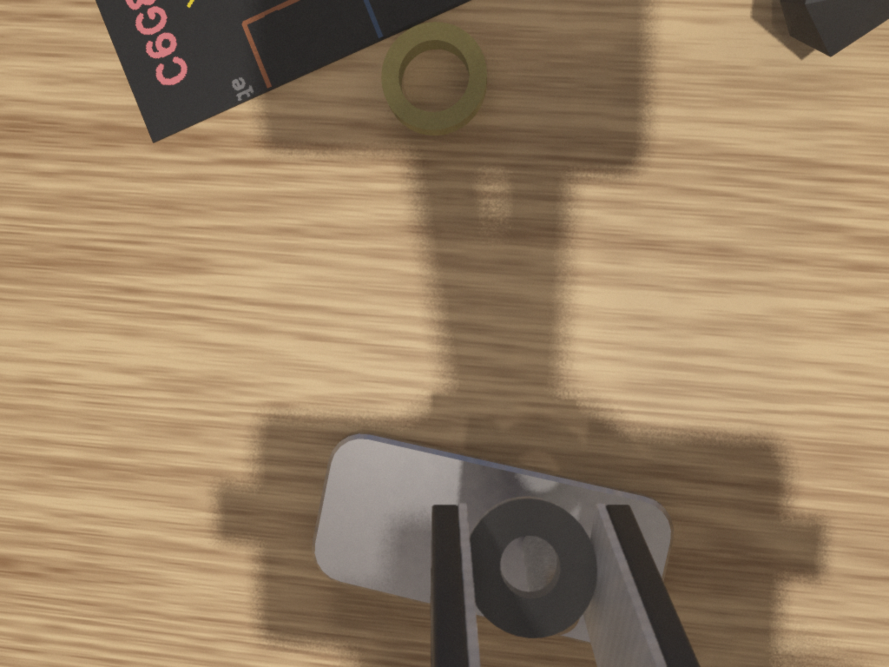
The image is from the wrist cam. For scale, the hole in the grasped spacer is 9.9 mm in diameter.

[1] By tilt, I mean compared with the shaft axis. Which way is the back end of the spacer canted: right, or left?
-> It's canted right.
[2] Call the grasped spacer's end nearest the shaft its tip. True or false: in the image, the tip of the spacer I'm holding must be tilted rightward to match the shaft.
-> True
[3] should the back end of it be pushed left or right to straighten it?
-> left
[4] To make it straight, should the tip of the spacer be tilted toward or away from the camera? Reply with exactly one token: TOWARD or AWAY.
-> TOWARD
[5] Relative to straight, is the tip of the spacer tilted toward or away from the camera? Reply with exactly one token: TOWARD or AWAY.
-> AWAY
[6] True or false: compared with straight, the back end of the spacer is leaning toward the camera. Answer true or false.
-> true
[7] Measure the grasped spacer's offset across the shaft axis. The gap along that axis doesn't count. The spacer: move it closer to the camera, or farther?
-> Farther
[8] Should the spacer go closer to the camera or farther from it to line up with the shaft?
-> Farther
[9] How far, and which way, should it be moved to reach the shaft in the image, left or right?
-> 3.1 mm right
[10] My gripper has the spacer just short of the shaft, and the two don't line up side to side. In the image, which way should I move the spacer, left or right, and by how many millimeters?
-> Right, 3.1 mm
